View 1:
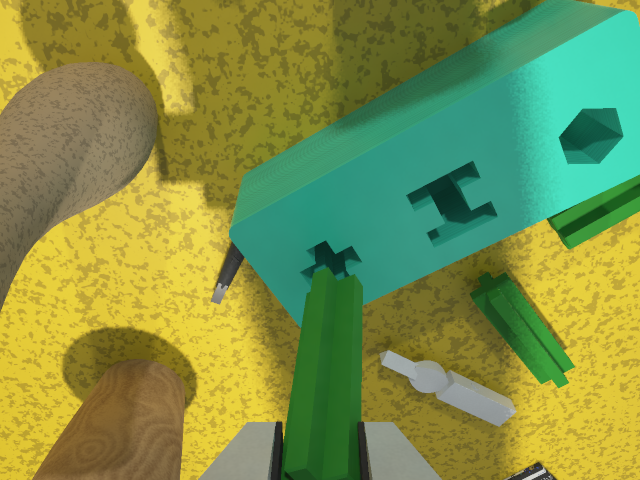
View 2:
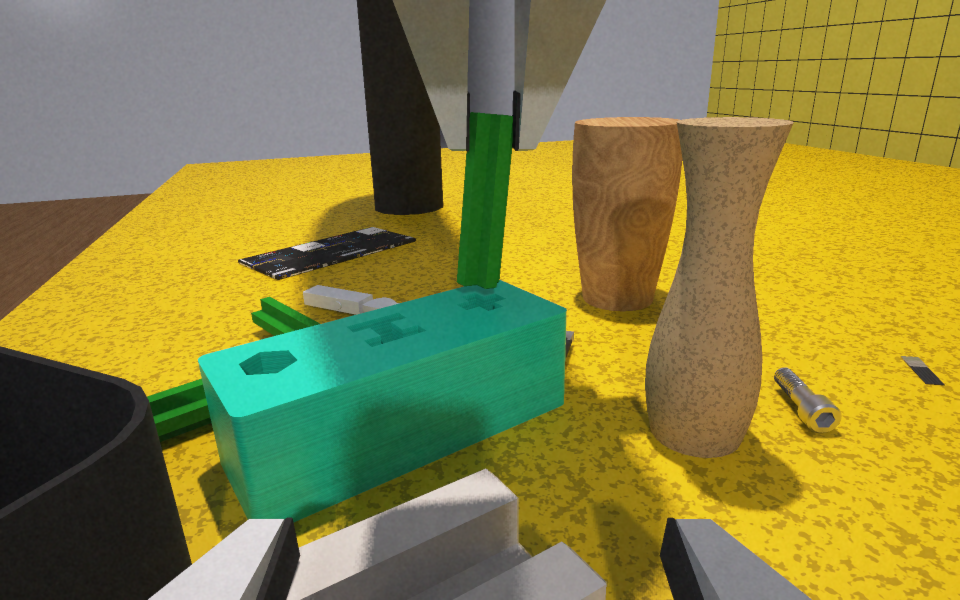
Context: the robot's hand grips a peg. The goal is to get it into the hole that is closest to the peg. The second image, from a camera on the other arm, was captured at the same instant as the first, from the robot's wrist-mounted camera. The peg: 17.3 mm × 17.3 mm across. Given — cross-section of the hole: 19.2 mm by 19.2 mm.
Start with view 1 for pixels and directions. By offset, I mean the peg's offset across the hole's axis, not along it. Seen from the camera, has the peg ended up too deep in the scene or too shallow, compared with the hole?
Too deep
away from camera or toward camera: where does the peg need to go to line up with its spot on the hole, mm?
toward camera, 4 mm
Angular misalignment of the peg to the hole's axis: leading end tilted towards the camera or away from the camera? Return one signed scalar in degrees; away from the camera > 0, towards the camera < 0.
-3
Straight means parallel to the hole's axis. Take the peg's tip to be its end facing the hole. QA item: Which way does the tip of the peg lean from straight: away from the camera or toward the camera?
The tip leans 3° toward the camera.
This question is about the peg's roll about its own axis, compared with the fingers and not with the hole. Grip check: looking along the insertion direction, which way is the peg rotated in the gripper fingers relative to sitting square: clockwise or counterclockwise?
Counterclockwise
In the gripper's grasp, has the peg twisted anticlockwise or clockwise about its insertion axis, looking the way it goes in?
Anticlockwise
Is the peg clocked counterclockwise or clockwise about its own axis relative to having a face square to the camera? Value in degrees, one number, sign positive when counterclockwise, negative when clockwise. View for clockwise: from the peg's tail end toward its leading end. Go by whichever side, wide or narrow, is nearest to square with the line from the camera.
33
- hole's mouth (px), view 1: (330, 267)
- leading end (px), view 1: (334, 288)
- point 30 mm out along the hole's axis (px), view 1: (337, 328)
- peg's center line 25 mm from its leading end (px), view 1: (329, 347)
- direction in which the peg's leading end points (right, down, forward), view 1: [0.08, -0.56, 0.82]
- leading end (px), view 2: (478, 283)
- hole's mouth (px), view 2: (481, 301)
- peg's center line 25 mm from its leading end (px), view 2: (483, 221)
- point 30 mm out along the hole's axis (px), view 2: (479, 228)
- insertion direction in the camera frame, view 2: [0.03, 0.93, 0.37]
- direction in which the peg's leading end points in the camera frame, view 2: [-0.08, 0.95, 0.29]
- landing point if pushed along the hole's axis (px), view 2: (478, 298)
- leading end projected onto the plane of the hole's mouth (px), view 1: (333, 276)
